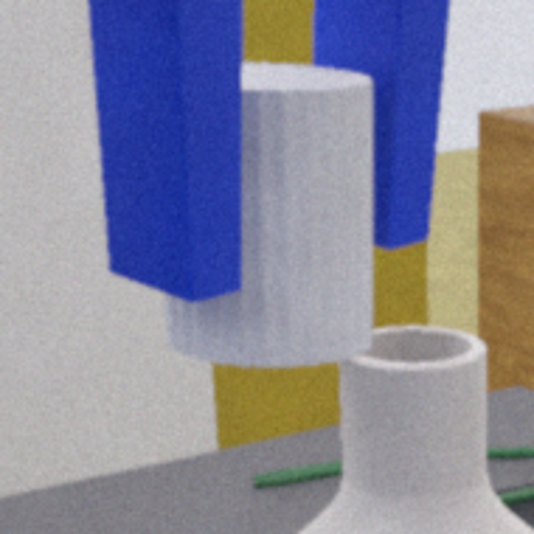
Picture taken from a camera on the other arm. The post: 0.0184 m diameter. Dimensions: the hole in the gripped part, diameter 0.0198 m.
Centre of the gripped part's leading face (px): [270, 340]
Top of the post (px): [412, 345]
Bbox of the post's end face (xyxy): [339, 325, 485, 367]
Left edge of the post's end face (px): [338, 347]
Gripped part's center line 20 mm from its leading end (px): [265, 175]
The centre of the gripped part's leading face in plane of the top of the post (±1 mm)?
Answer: Yes
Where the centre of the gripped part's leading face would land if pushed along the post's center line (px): [270, 345]
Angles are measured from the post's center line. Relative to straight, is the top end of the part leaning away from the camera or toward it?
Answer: It leans 1.7 degrees away from the camera.
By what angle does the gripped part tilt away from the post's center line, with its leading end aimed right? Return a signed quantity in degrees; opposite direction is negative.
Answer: -1.6
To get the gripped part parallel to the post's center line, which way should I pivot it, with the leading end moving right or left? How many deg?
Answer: 1.6° right
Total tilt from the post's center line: 2.3°
